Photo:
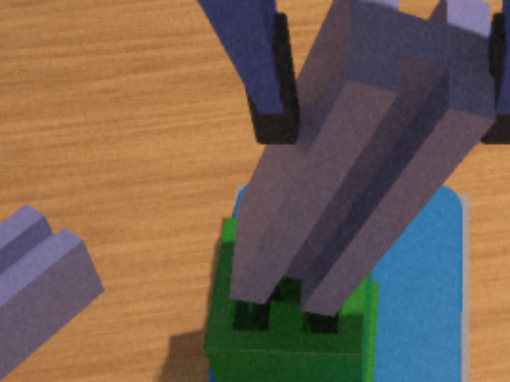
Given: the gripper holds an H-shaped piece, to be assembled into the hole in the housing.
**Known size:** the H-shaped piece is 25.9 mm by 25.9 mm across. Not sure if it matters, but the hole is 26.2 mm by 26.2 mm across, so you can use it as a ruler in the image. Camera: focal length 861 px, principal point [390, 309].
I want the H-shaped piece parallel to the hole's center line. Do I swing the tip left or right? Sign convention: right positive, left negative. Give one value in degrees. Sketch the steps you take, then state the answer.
Tip at [285, 260]
50 mm back along its center line: [355, 148]
If it were straight, that would be at [258, 128]
The difference has a component of 90.5 px right
At about 5.07 px/mm, that's 90.5 / 5.07 = 17.9 mm
Its tail end leans asin(17.9 / 50) = 21° that way, so its tip points left
=> 21

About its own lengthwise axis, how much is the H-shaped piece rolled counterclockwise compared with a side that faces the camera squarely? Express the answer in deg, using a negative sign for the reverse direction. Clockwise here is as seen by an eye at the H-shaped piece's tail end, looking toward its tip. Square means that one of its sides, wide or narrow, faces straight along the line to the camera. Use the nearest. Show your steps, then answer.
Across its tip, its midline runs from [234, 250] to [335, 269]
Square to the camera, that would run from [240, 232] to [330, 287]
So it's rolled about 24° counterclockwise
=> 24

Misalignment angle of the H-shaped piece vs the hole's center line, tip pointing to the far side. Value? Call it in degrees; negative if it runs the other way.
8

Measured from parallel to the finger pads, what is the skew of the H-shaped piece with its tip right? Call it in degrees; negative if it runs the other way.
-22

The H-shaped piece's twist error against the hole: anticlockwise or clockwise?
The twist error is anticlockwise.

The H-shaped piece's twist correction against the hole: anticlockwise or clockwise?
The twist correction is clockwise.

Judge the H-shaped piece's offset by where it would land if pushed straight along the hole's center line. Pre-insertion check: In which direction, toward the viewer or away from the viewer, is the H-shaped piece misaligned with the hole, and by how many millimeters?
Away from the viewer, 1.7 mm

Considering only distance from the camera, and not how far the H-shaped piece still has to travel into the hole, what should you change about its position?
Move it closer to the camera

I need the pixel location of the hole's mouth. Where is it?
[289, 283]

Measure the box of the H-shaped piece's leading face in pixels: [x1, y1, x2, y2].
[229, 207, 337, 314]

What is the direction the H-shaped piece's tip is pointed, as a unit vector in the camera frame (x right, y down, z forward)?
[-0.38, 0.39, 0.84]

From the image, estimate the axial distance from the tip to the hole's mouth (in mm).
8.6 mm

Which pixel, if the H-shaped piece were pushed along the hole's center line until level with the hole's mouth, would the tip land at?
[289, 277]
